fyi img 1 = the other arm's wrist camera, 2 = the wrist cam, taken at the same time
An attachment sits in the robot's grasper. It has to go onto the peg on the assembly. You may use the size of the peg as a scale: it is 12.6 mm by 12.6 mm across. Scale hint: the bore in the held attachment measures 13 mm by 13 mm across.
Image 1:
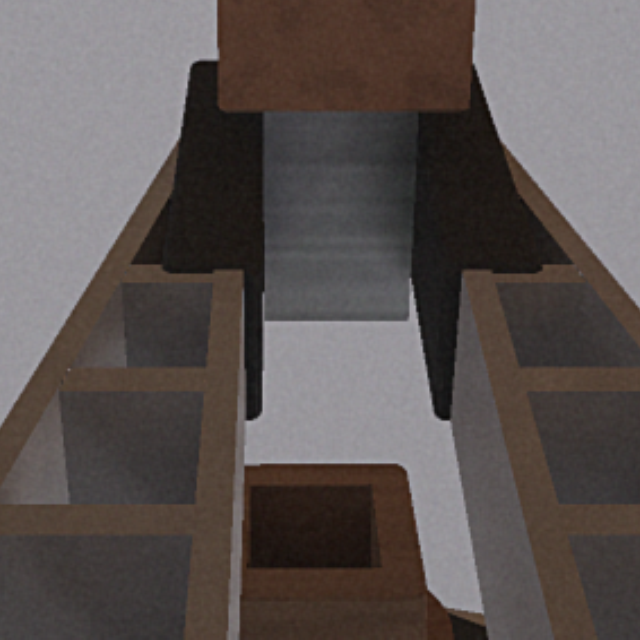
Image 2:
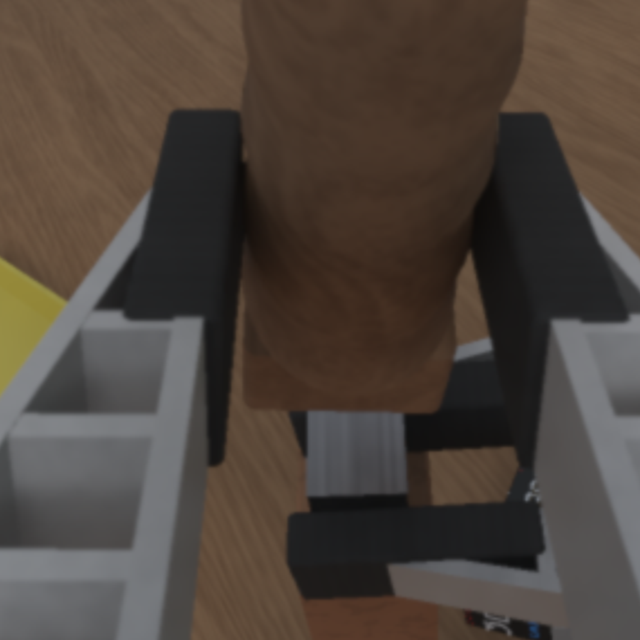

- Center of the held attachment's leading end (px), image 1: [312, 524]
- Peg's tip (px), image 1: [333, 280]
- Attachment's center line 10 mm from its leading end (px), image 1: [312, 608]
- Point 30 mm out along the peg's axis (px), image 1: [328, 531]
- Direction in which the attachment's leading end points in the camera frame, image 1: [-0.01, -0.97, -0.25]
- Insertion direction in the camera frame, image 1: [0.00, -0.93, -0.37]
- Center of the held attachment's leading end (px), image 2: [341, 323]
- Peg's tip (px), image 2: [355, 446]
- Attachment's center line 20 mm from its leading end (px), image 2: [354, 223]
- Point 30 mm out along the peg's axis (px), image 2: [340, 331]
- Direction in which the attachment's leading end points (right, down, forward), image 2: [-0.05, 0.64, 0.76]
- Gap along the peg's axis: 29.0 mm
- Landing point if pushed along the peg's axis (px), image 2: [355, 435]
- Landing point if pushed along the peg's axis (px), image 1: [316, 280]
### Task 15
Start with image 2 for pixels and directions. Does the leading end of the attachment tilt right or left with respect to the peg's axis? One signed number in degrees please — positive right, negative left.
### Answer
-7
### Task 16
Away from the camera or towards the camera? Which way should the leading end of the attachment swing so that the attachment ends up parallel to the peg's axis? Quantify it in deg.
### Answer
1 degree towards
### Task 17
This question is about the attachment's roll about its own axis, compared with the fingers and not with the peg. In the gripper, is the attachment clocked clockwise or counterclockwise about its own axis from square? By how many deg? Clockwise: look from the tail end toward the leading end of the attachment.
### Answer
0 degrees
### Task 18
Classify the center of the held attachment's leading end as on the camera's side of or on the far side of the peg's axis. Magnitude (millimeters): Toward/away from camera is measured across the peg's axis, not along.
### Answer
1.6 mm to the far side
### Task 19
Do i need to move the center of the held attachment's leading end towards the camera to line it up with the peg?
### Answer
Yes
